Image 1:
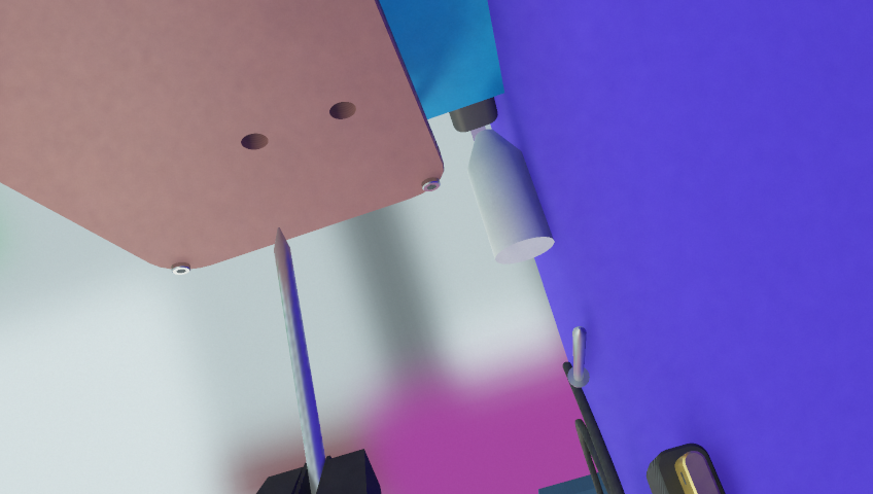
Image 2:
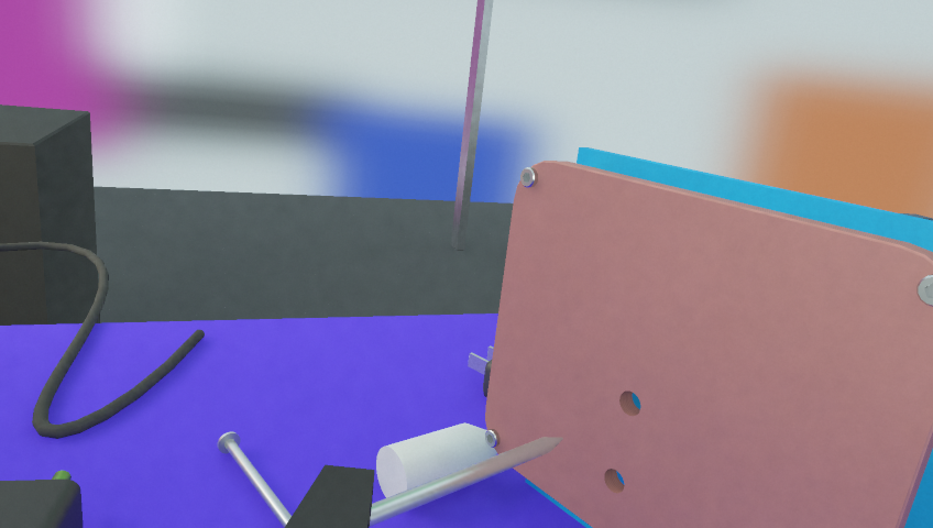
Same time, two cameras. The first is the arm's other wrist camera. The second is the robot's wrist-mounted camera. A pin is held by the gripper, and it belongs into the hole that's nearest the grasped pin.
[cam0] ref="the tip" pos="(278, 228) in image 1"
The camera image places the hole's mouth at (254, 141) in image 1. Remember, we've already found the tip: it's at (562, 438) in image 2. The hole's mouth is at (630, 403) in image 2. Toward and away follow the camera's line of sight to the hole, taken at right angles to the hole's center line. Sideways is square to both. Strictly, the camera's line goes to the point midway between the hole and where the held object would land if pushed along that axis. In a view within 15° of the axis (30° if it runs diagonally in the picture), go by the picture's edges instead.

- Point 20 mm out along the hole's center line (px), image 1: (266, 218)
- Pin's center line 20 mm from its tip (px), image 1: (292, 316)
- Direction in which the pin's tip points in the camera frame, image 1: [-0.24, -0.88, 0.41]
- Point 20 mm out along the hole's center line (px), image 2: (573, 425)
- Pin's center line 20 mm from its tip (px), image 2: (492, 466)
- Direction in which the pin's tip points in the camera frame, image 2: [0.76, -0.10, 0.64]
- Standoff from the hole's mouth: 23 mm
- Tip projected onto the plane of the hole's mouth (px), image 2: (628, 412)
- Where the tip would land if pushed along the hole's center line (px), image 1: (264, 138)

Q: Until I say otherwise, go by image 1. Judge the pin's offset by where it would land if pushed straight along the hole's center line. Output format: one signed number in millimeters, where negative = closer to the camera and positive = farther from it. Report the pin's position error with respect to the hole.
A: -1

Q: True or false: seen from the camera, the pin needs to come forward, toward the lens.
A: False

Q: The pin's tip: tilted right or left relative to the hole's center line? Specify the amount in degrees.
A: 0.0°
